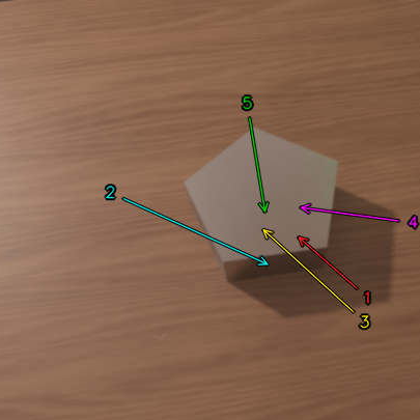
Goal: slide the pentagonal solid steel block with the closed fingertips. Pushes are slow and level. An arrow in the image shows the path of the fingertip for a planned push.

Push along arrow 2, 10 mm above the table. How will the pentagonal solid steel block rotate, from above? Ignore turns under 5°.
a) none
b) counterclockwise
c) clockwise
b

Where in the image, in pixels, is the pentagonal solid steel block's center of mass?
(265, 205)

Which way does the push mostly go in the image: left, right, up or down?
right

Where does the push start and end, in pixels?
From (123, 198) to (267, 264)
